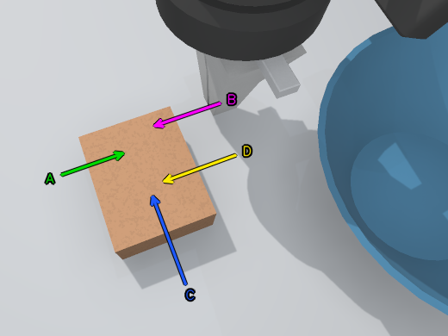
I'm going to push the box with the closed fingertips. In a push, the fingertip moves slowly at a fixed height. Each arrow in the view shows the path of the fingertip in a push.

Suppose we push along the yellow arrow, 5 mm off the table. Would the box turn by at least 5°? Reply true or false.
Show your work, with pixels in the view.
The push goes from (235, 155) to (164, 181).
In the view, it goes mostly left.
The center of mass is at (146, 181). Projected to the push's height, it's at (148, 186).
The push's line passes through the center of mass.
Pushing left, through the center of mass, slides it with almost no turn.
Answer: false
